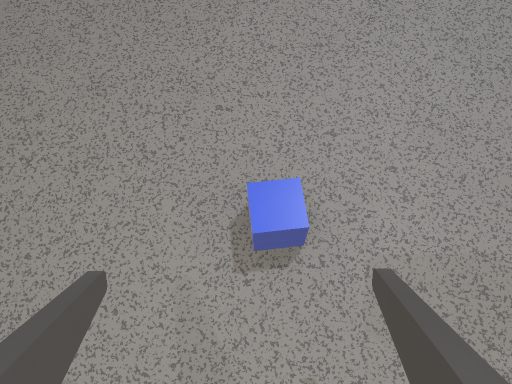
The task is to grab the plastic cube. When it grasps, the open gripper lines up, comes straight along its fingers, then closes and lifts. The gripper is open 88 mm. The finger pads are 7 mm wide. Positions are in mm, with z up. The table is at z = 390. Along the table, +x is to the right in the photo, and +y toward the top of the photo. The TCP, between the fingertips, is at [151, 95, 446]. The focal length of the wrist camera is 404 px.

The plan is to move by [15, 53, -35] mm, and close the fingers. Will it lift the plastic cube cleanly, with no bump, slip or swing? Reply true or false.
true
